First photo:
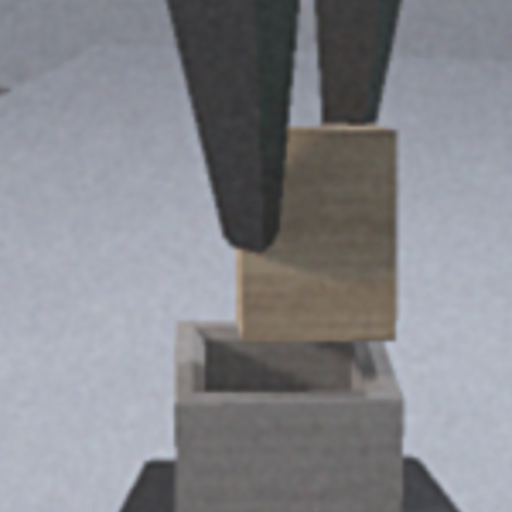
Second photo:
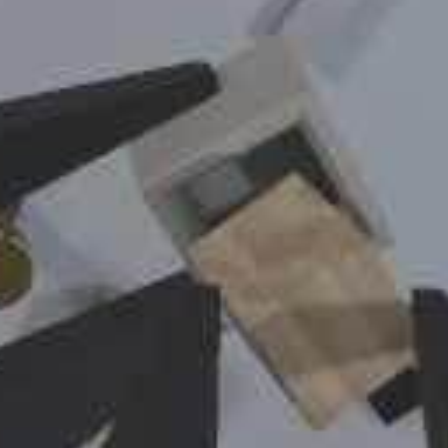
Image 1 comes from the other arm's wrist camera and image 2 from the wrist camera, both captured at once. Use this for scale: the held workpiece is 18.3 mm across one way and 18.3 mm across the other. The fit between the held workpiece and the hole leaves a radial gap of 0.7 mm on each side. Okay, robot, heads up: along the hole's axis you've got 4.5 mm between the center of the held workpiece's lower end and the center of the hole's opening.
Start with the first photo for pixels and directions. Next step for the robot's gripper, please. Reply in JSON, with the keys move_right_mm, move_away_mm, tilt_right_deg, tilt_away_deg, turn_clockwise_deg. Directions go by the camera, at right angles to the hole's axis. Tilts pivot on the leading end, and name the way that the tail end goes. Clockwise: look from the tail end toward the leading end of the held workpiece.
{"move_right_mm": -3.7, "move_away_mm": 2.3, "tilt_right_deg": 0, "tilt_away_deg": -12, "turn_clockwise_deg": 1}
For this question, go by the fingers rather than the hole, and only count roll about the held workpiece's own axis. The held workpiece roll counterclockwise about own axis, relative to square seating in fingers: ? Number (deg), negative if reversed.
31.6
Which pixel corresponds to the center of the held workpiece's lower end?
(312, 329)
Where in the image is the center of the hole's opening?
(282, 356)
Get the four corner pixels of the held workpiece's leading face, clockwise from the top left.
(235, 319), (375, 318), (396, 341), (242, 342)
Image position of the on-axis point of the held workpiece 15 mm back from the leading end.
(312, 210)
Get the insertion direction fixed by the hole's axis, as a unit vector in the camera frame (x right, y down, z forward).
[0.02, 0.96, 0.28]
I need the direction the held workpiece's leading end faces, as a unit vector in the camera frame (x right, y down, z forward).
[0.01, 1.00, 0.08]
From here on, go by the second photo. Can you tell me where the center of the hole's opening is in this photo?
(270, 217)
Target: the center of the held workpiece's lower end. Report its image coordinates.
(271, 260)
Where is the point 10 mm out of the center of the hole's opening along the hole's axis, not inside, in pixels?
(282, 251)
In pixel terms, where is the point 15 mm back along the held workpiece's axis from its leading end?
(312, 304)
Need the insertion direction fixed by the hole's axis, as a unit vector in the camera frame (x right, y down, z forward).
[-0.14, -0.35, 0.93]
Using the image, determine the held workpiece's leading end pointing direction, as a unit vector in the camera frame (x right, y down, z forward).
[-0.32, -0.25, 0.91]
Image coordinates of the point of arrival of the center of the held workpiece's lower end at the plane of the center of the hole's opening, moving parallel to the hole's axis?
(266, 245)
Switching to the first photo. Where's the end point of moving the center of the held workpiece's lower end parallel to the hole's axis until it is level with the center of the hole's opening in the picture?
(311, 363)
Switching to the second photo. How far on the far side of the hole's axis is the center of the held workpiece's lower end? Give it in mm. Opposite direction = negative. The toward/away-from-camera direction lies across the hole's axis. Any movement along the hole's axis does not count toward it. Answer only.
3.9
